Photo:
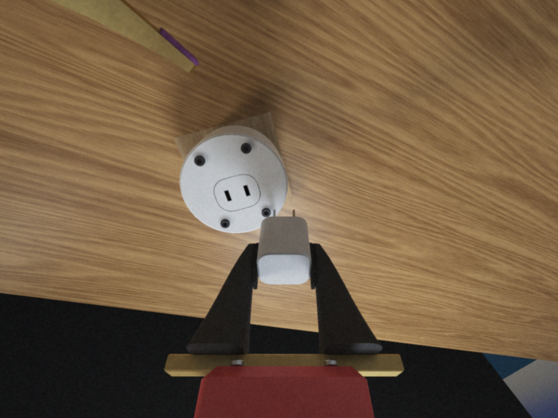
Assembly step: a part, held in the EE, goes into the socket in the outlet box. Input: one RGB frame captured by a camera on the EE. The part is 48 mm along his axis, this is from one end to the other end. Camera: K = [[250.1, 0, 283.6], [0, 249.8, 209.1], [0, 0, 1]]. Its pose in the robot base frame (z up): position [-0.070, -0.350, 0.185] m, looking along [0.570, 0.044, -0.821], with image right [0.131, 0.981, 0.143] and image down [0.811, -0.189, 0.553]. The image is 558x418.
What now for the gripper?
Tilt the part's tail end 6° right and 12° towards the camera, pivoting on its leading end. Roll it 13° counterclockwise, as seen from its tail end. Shift the part 29.8 mm left and 14.3 mm towards the camera. Then push it straight in.
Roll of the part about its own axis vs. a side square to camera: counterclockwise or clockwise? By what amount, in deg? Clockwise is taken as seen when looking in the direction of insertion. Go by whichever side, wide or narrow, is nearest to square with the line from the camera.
0°
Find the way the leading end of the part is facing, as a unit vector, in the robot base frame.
[-0.05, 0.15, -0.99]
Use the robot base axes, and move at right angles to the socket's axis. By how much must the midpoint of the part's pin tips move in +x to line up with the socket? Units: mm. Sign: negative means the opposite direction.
-17.9
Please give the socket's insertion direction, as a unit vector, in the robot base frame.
[0.15, 0.01, -0.99]
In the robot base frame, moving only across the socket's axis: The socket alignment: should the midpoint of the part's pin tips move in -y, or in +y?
-y
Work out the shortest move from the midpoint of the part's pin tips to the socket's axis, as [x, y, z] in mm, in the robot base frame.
[-17.9, -27.6, -3.1]
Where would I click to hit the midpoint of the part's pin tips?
(284, 212)
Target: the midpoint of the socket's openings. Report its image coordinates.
(237, 193)
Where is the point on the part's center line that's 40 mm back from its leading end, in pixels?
(284, 258)
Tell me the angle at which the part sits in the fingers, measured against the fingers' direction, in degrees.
7°
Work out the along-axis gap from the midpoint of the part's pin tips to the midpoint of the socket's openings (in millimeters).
4.3 mm
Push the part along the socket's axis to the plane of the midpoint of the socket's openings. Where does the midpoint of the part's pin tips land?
(283, 210)
